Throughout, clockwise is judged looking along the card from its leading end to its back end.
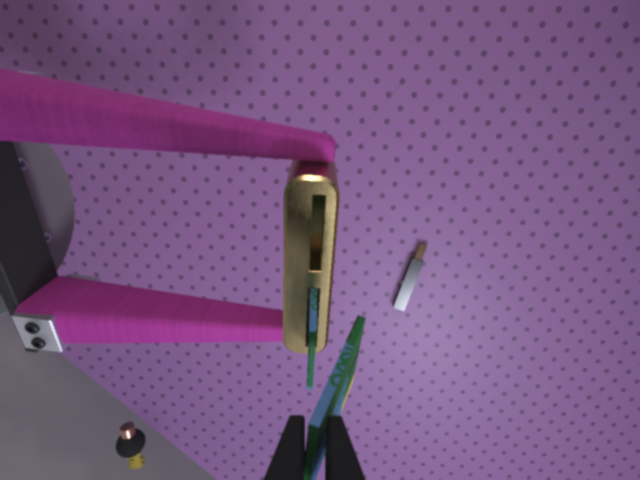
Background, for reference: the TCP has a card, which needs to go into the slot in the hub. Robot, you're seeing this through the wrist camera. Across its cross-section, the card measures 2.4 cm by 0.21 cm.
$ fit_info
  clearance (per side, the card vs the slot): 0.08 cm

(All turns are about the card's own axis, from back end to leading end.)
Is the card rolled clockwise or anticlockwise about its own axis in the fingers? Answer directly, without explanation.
Anticlockwise
